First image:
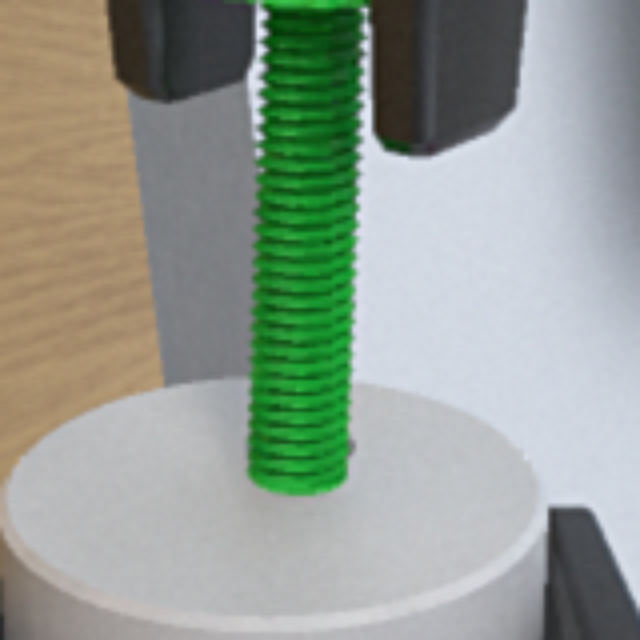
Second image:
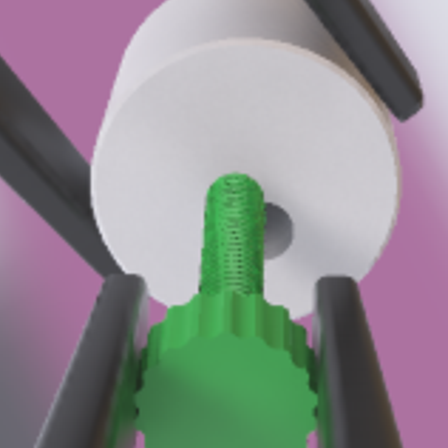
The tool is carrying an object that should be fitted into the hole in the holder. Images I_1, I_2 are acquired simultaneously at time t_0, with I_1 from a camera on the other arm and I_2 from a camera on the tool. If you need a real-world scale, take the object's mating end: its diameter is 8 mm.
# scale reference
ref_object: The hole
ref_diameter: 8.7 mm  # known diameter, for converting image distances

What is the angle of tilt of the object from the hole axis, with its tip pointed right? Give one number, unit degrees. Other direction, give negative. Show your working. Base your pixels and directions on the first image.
Tip at [297, 476]
30 mm back along its center line: [311, 92]
If it were straight, that would be at [295, 97]
The difference has a component of 15.5 px right
At about 13.84 px/mm, that's 15.5 / 13.84 = 1.1 mm
Its back end leans asin(1.1 / 30) = 2° that way, so its tip points left
=> -2
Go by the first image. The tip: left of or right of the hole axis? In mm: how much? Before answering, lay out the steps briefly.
Tip at [297, 476], hole at [300, 446]
Gap along the axis ≈ 0.4 mm
Pushed straight in, it lands at [297, 481]
Its miss has a component of 3.7 px left
Scale that way ≈ 12.85 px/mm
Offset = 3.7 / 12.85 = 0.3 mm
=> Left, 0.3 mm
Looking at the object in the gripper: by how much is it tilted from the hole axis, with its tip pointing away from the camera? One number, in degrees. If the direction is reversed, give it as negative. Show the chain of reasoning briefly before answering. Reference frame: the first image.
Tip at [297, 476]
30 mm back along its center line: [311, 92]
If it were straight, that would be at [295, 97]
The difference has a component of 5.9 px away from the camera
At about 3.63 px/mm, that's 5.9 / 3.63 = 1.6 mm
Its back end leans asin(1.6 / 30) = 3° that way, so its tip points towards the camera
=> -3
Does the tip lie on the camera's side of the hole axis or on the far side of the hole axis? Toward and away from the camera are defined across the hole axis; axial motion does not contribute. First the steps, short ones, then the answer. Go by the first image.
The first image: tip at [297, 476], hole at [300, 446]
The second image: tip at [235, 198], hole at [261, 231]
Let g be the gap along the axis, d the offset away from the first image's camera, and s the offset to the right in the first image
s ≈ -0.3 mm
In the first image it looks -2.3 mm out along the axis: 0.9 g + 0.43 d = -2.3
In the second image it looks -3.6 mm across the axis (right is positive): 0.62 d - 0.78 s = -3.6
Solving: g = 0.4 mm, d = -6.2 mm
=> Camera's side
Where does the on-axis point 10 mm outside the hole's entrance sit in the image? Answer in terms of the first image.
[300, 328]
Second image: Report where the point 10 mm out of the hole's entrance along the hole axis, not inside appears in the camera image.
[261, 266]
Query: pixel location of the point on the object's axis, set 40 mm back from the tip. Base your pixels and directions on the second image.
[227, 378]
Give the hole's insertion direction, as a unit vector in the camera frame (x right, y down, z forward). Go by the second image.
[-0.01, -0.29, 0.96]
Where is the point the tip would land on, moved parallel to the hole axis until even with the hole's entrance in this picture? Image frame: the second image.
[235, 196]
